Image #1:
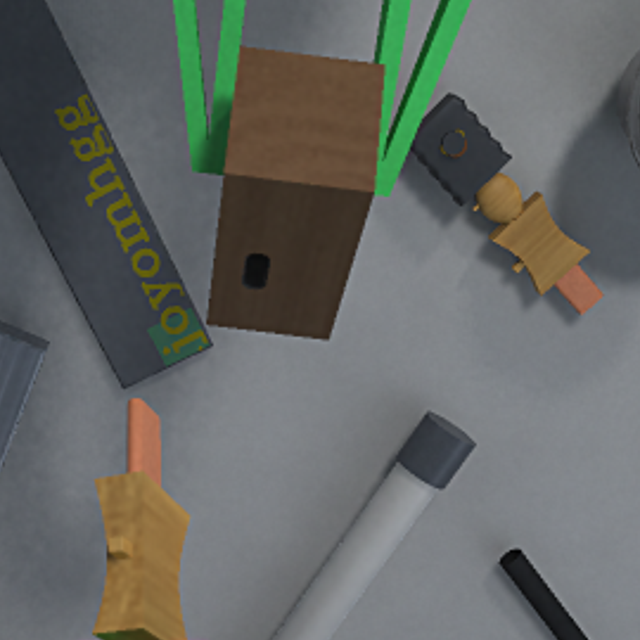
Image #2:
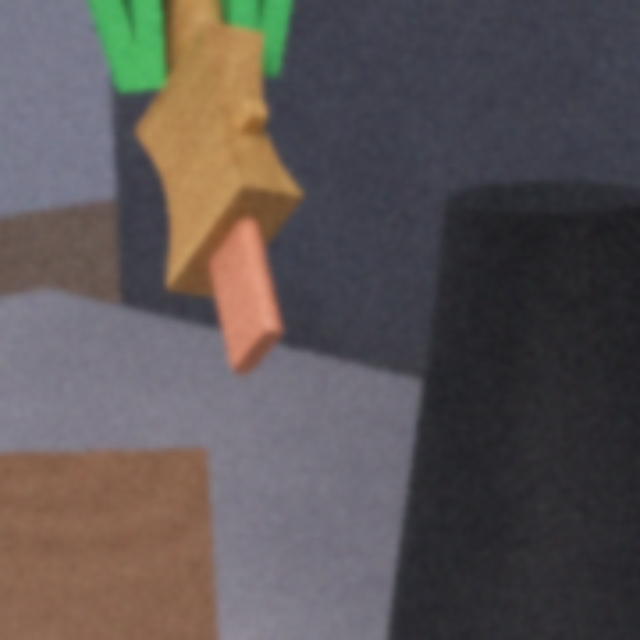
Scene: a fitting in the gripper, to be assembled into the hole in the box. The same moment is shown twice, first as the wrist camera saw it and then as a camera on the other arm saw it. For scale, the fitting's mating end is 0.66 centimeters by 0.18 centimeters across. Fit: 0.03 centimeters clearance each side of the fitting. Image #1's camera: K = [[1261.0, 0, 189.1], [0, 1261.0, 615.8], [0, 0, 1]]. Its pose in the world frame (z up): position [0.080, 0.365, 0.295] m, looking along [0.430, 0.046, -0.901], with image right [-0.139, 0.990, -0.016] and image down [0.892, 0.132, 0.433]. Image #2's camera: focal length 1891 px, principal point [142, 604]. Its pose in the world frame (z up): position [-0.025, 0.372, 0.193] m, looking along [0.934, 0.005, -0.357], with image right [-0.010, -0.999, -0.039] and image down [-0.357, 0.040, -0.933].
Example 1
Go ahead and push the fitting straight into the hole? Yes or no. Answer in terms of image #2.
No. Swing the fitting's tail end 7° right, pivoting on its tip. Turn it 24° clockwise, as seen from its tail end. Shift the fitting 10.7 mm left and 0.7 mm to the near side. Then guide it straight in.
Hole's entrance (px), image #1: [255, 271]
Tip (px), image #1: [144, 410]
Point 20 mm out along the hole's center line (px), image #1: [238, 427]
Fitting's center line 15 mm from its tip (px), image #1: [144, 535]
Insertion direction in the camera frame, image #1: [0.11, -0.95, 0.29]
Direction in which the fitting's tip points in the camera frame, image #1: [-0.01, -0.96, 0.29]
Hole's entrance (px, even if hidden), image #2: [129, 573]
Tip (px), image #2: [257, 352]
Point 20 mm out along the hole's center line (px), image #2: [121, 349]
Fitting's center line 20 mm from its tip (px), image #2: [213, 153]
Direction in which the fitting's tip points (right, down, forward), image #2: [0.16, 0.89, -0.44]
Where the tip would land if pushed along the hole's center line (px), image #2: [273, 570]
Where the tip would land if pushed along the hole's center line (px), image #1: [164, 260]
